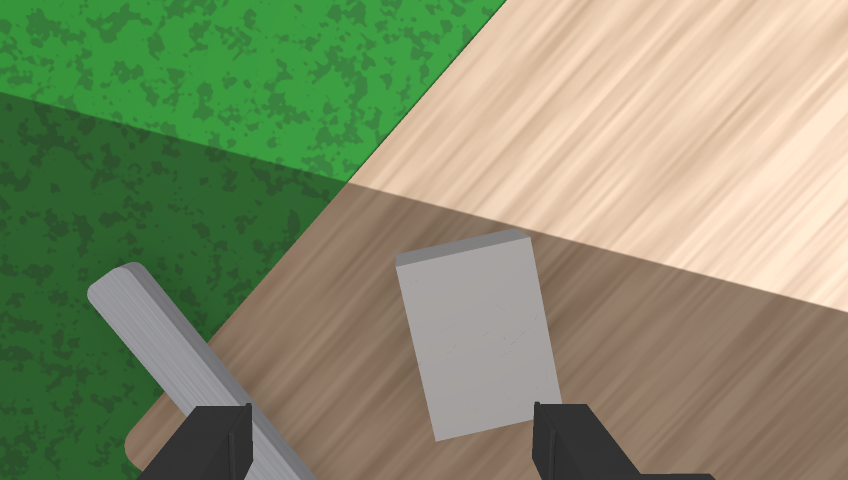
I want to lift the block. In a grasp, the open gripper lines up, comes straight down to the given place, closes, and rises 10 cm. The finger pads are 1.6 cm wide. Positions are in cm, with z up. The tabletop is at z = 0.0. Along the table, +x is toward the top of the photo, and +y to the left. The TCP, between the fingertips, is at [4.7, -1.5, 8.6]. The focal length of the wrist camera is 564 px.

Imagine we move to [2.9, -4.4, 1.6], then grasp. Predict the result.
It's held firmly, and lifts cleanly.
